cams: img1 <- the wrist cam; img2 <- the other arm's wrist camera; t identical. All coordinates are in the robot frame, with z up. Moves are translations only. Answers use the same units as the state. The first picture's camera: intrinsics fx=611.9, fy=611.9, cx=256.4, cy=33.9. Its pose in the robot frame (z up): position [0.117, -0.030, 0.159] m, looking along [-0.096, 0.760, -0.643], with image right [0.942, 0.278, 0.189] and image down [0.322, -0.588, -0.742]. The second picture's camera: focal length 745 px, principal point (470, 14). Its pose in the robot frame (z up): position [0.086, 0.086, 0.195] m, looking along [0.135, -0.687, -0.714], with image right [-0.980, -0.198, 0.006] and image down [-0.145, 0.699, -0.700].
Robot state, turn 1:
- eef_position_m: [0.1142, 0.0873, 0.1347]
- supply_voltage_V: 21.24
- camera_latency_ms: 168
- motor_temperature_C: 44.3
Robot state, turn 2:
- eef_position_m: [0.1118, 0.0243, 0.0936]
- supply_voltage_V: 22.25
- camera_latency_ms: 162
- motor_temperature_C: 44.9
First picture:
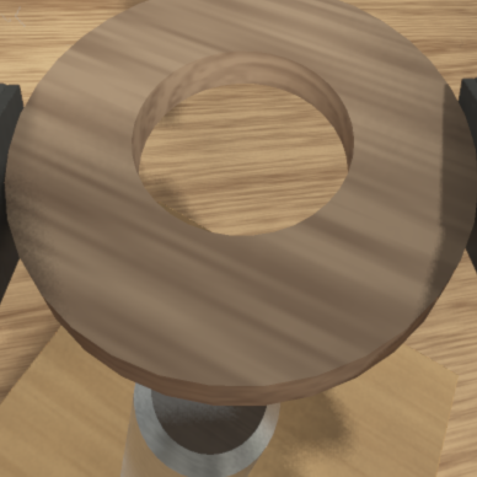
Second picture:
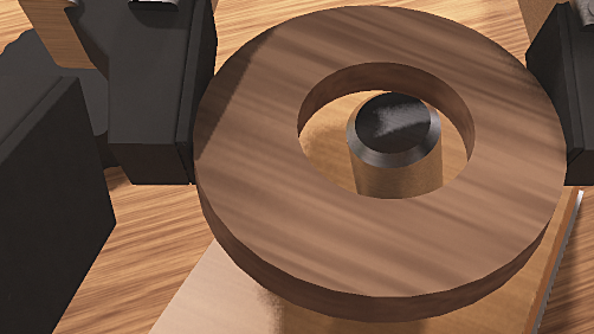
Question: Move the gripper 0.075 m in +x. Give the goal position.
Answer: [0.1868, 0.0243, 0.0936]

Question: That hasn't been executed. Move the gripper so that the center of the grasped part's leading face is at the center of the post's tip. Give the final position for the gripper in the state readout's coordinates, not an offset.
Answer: [0.1172, 0.0044, 0.0741]

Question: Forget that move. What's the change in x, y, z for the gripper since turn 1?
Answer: [-0.0024, -0.0630, -0.0411]
